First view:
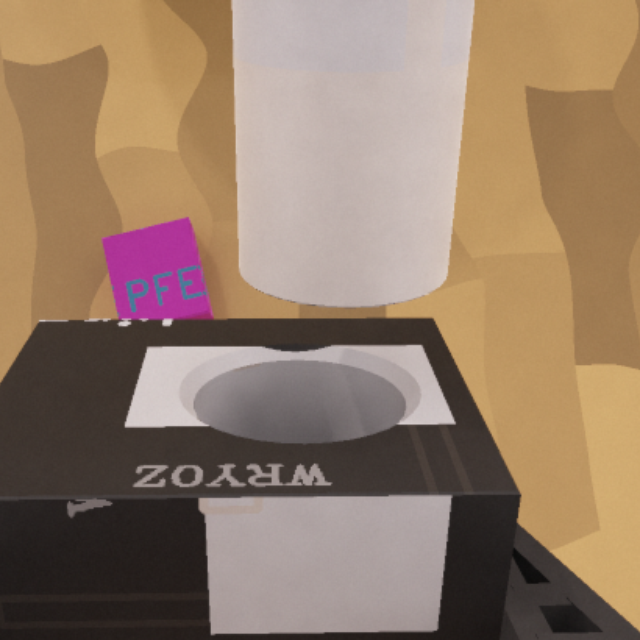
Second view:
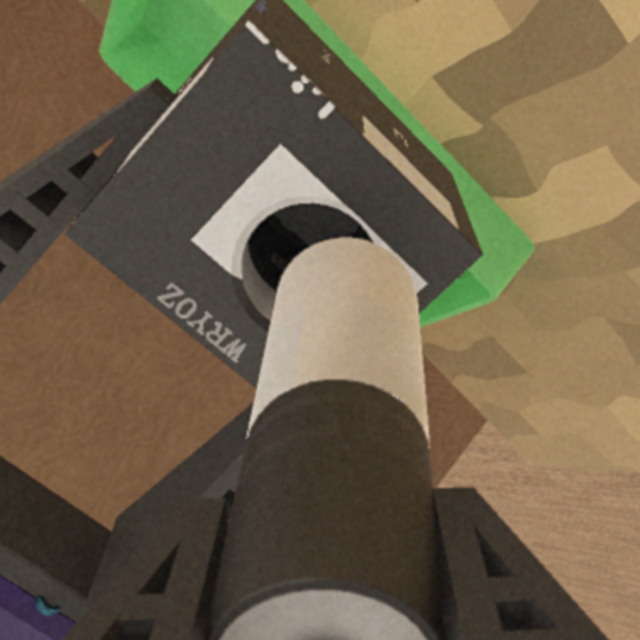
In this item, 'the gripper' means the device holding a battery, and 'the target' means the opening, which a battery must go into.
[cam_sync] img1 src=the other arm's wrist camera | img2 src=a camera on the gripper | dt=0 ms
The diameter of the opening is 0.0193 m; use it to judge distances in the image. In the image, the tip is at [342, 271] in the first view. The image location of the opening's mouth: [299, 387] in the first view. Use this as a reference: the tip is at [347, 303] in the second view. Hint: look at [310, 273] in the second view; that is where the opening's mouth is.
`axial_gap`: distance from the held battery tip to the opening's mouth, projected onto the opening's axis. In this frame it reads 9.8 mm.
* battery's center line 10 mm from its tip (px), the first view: [346, 155]
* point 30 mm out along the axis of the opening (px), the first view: [304, 19]
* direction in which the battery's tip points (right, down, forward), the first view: [0.00, 0.85, 0.53]
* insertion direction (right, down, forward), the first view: [0.00, 0.88, 0.48]
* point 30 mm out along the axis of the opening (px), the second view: [305, 371]
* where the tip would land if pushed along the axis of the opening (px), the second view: [346, 276]
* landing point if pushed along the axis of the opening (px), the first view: [339, 373]
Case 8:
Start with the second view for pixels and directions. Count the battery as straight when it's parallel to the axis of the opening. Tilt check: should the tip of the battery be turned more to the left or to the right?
left
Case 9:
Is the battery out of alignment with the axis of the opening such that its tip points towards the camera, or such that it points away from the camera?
towards
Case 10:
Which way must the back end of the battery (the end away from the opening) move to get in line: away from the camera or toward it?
Toward it
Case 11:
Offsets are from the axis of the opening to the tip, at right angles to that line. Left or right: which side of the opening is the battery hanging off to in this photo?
right
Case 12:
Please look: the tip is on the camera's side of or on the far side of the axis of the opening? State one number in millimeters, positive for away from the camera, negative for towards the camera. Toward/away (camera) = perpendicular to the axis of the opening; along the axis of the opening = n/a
+0.3
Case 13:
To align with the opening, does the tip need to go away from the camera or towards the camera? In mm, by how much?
0.3 mm towards
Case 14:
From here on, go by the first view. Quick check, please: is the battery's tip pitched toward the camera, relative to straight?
No
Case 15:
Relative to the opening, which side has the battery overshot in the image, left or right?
Right
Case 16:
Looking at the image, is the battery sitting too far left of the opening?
No
